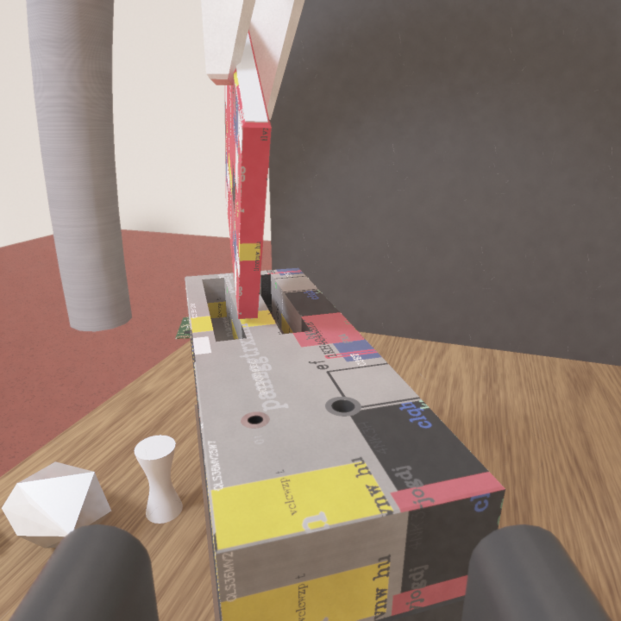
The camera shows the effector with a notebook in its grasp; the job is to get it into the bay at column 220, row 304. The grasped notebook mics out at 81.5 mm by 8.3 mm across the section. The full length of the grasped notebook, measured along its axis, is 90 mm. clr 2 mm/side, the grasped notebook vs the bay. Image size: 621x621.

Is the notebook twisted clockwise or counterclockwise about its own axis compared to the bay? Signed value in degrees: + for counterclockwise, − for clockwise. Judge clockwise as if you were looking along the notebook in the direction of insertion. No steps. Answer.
-4
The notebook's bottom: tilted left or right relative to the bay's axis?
Left
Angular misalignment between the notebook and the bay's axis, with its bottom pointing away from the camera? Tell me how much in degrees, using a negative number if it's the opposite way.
30
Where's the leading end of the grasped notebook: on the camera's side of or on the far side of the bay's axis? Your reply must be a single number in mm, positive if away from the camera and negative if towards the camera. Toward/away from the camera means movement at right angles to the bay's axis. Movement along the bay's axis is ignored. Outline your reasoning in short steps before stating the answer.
Bottom at (240, 253), bay at (220, 304)
Gap along the axis ≈ 21.7 mm
Pushed straight in, it lands at (242, 296)
Its miss has a component of 6.4 px away from the camera
Scale that way ≈ 0.68 px/mm
Offset = 6.4 / 0.68 = 9.4 mm
So: 9.4
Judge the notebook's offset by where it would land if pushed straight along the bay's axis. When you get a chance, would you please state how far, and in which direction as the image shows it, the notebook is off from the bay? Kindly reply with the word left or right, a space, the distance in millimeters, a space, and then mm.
right 10.7 mm
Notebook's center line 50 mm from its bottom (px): (241, 162)
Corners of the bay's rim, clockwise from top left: (201, 279), (224, 277), (246, 338), (215, 341)
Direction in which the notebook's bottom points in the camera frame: [-0.13, 0.62, 0.78]
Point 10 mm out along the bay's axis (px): (219, 283)
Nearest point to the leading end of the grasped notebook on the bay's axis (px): (217, 259)
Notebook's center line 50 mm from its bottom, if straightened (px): (233, 142)
